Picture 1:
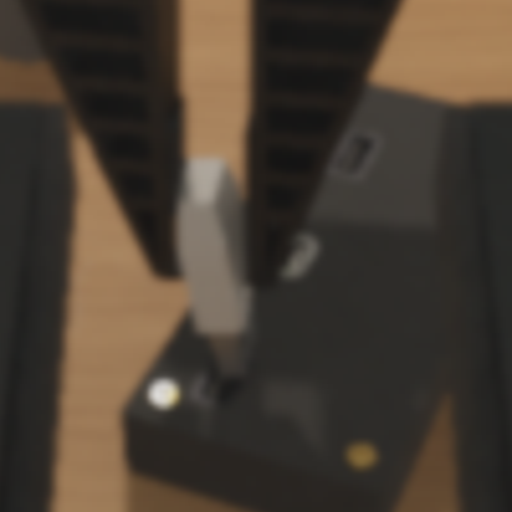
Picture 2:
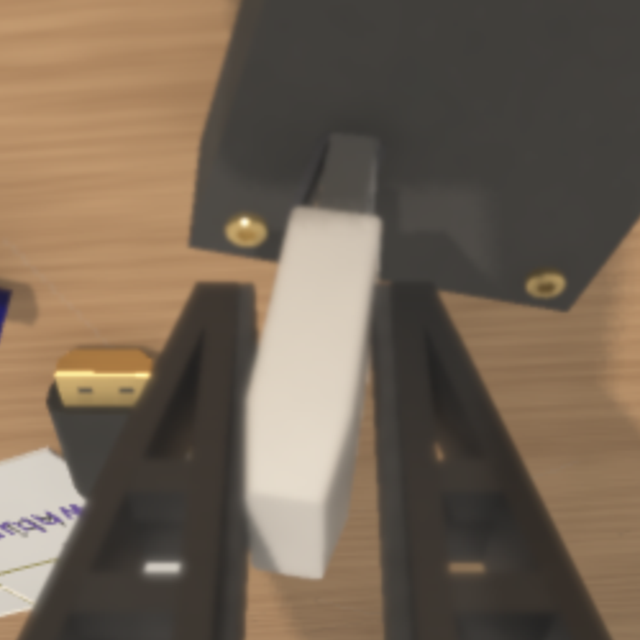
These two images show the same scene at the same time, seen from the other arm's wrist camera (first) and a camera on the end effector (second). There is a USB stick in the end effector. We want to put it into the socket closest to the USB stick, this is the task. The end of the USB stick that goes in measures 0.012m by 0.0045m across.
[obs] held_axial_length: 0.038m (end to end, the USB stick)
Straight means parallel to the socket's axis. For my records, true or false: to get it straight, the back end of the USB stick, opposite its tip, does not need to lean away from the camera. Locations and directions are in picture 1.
True
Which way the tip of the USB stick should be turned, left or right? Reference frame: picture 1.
It should be turned to the left.
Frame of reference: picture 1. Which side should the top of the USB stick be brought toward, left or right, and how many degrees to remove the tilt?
Right, 9°
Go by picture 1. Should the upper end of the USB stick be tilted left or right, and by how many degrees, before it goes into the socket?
Right, 9 degrees
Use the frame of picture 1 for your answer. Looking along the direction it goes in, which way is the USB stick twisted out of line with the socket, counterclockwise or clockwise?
It's twisted 16° counterclockwise out of line.
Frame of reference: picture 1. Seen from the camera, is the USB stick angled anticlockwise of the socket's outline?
Yes
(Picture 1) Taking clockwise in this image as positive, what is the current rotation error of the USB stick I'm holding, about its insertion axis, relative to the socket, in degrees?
-16°
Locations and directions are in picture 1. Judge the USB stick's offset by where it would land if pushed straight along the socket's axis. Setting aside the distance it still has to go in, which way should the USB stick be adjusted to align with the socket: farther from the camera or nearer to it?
Nearer
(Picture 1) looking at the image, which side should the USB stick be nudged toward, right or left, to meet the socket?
left
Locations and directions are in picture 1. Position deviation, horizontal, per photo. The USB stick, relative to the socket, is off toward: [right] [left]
Right
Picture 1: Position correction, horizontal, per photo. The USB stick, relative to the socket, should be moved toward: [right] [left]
Left
